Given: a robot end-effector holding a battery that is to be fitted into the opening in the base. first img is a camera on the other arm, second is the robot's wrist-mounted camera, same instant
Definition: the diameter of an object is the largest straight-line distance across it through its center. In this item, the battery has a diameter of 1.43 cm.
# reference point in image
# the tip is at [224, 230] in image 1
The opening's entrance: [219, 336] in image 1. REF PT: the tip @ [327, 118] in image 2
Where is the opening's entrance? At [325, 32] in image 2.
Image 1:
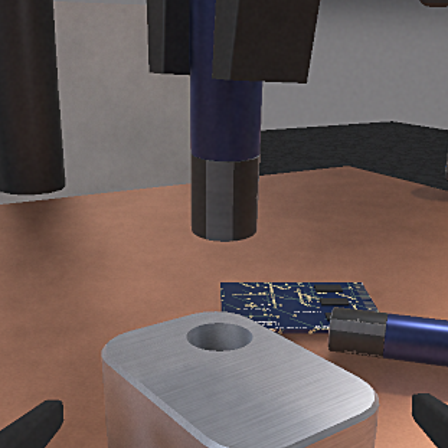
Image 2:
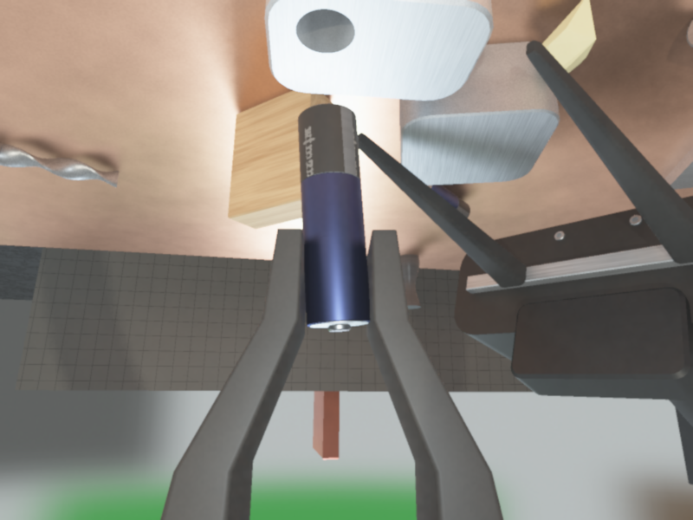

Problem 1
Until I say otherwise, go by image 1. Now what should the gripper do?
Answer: Tilt the battery's tail end 5.0 degrees away from the camera, pivoting on its tip. Move the battery 0.9 mm left. Then guide it straight in.
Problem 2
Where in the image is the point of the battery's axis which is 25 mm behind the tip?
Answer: [225, 113]
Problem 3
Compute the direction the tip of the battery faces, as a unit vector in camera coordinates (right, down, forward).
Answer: [-0.02, 0.89, 0.45]
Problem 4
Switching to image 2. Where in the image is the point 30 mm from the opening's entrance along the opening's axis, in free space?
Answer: [323, 135]
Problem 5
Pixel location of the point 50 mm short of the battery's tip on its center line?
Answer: [339, 324]
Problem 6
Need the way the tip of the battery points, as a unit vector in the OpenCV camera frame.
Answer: [-0.06, -0.97, 0.22]
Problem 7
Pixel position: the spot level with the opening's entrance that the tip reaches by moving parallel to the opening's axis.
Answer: [328, 31]
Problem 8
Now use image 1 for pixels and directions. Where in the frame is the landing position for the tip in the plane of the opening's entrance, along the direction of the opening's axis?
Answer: [223, 337]
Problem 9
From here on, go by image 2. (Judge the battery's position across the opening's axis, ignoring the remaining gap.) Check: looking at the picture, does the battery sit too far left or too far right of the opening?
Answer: Too far right
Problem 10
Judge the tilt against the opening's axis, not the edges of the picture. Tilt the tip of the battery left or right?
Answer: Right
